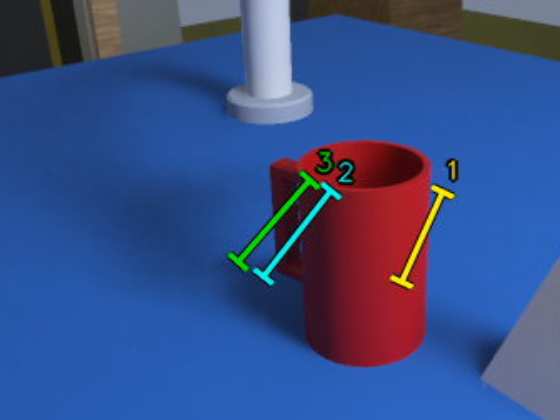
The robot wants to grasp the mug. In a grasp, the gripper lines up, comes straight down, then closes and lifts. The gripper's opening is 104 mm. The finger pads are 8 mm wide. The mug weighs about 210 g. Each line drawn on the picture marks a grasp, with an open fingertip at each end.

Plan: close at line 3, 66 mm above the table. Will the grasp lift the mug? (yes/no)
yes
